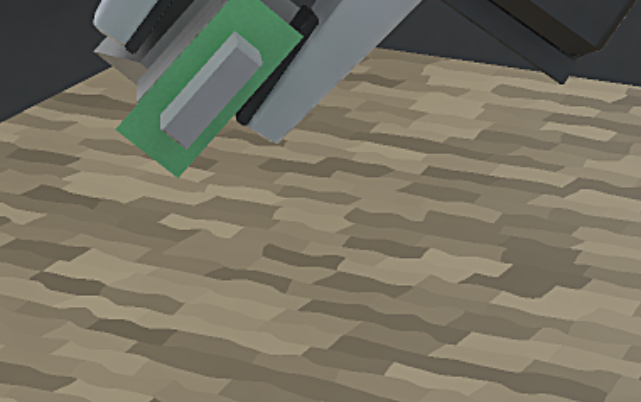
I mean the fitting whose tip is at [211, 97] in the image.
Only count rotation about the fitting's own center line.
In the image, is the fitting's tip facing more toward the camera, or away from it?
Toward
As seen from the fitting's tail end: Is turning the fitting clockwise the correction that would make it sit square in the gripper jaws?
Yes
